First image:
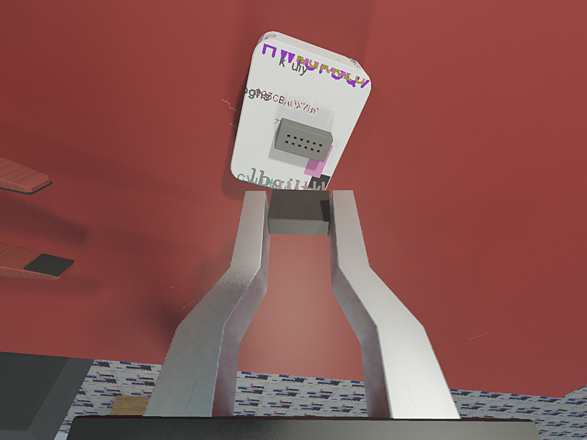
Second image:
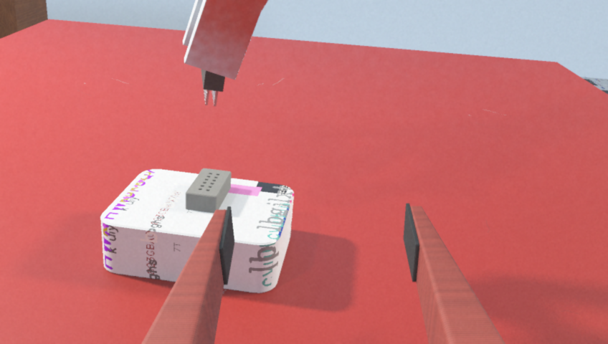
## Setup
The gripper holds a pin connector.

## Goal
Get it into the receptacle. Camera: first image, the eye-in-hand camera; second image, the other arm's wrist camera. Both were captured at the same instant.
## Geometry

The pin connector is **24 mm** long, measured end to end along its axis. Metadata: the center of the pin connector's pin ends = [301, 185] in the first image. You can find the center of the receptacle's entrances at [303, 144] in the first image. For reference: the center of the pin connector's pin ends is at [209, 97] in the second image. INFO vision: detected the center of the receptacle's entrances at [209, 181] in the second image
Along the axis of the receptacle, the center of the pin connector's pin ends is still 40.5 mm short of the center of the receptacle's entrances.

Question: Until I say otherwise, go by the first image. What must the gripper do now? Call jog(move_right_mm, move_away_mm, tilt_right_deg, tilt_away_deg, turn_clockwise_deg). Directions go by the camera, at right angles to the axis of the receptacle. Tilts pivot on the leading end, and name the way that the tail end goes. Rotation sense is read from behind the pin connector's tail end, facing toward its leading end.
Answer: jog(2.0, 0.8, 5, -6, 18)

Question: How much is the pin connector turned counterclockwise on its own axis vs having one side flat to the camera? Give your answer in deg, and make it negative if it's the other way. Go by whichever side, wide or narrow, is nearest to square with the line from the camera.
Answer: +4
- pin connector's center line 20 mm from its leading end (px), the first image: [298, 219]
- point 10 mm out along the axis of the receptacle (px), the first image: [304, 152]
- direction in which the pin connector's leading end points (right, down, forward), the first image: [0.08, -0.72, 0.69]
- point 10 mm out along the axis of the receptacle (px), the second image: [209, 161]
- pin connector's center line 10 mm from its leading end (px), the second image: [212, 75]
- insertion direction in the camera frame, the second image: [-0.08, 0.91, 0.40]
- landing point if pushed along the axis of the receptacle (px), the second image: [208, 183]
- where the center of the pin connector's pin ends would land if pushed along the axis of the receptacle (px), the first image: [299, 142]
